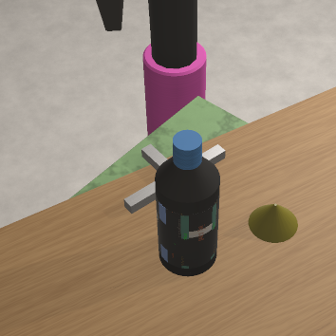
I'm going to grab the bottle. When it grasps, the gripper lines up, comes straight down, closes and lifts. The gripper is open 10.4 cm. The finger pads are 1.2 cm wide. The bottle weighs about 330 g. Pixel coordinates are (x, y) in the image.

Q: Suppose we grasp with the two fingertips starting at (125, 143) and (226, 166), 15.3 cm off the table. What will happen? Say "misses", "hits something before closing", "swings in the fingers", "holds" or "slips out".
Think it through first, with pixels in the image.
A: Way in: clear.
The fingers overlap it by 2.4 cm from their tips.
Width at the pads: 2.9 cm
Once gripped, the pads press on it head-on.
Weight: about 330 g
Center of mass: (187, 211), 0.1 cm horizontally from the middle of where it's gripped
The pads can hold that.
Answer: holds
